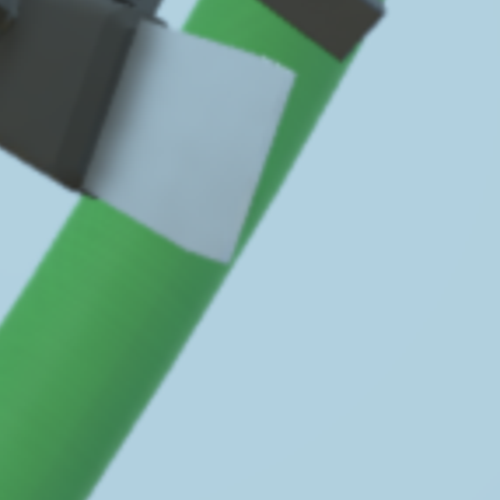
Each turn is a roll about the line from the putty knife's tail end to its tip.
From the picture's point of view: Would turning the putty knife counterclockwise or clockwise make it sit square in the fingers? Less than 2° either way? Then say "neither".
Clockwise
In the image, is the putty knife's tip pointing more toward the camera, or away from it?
Toward
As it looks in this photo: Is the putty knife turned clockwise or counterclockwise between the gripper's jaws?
Counterclockwise
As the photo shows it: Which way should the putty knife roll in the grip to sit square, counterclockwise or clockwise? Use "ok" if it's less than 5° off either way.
Clockwise
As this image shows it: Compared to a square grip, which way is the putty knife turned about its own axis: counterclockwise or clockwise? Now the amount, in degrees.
16.1° counterclockwise
